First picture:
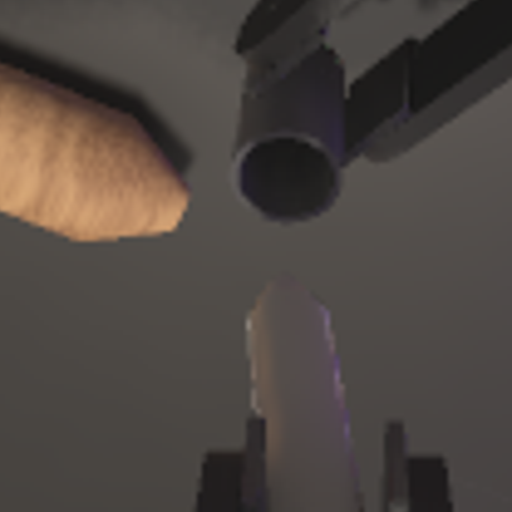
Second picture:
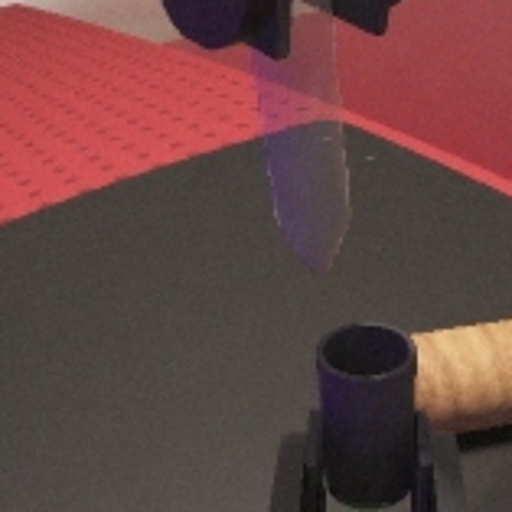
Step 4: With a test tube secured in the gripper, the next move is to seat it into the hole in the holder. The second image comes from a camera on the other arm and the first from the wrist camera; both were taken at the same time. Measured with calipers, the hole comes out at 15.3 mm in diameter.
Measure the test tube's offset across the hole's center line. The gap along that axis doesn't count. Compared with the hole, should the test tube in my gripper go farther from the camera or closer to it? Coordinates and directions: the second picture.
It should go closer to the camera.
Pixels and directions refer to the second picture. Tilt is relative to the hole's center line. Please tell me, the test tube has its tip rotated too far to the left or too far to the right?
Too far to the right.
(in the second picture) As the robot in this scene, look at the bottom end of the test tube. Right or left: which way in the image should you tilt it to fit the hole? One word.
left
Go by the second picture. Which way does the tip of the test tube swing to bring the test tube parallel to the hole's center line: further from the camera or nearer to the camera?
Nearer
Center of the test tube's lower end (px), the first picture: (282, 281)
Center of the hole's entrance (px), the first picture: (286, 178)
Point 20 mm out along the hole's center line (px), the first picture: (278, 257)
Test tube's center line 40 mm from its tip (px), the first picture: (306, 454)
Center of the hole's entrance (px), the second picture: (366, 349)
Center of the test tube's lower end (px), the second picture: (320, 269)
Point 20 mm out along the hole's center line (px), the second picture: (364, 249)
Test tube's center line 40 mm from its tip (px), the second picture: (294, 62)
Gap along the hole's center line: 11 mm
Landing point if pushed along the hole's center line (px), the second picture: (323, 322)
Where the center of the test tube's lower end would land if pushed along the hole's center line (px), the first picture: (285, 237)
